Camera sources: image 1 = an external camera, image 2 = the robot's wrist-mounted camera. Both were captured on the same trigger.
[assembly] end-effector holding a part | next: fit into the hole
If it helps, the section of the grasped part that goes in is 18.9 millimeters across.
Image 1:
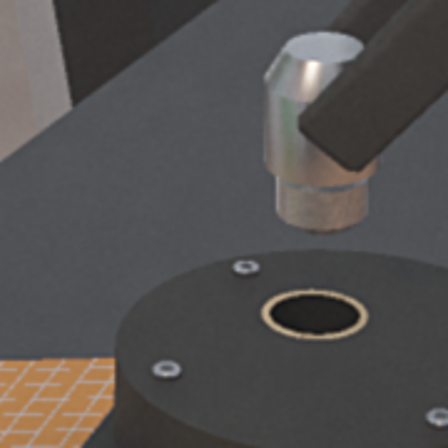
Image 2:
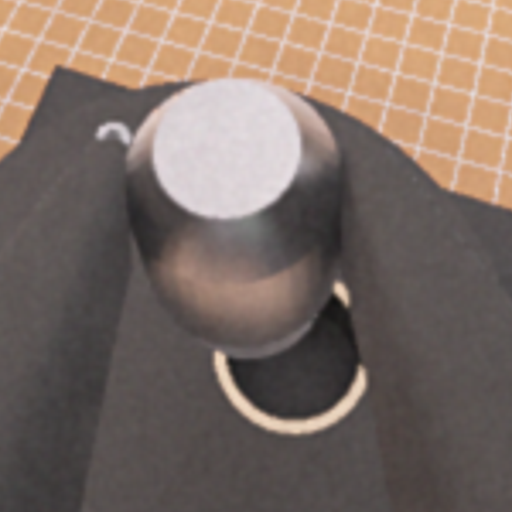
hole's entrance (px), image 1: (315, 314)
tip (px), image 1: (322, 220)
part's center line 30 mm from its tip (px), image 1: (324, 89)
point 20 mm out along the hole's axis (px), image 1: (320, 230)
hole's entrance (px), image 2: (293, 346)
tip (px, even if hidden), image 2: (250, 289)
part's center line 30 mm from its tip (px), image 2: (233, 185)
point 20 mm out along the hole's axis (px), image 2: (292, 301)
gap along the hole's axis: 25 mm
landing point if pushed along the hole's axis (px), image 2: (255, 346)
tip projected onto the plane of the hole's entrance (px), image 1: (315, 325)

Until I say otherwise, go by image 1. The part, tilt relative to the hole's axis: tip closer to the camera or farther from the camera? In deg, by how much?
farther, 2°

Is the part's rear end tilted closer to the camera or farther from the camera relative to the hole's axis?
closer

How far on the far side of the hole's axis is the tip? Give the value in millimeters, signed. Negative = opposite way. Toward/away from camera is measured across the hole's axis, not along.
-5

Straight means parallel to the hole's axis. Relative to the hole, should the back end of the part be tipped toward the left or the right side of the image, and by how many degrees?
Toward the right side, 3 degrees

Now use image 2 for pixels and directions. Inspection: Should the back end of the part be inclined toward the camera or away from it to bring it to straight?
The back end should be inclined 3° toward the camera.
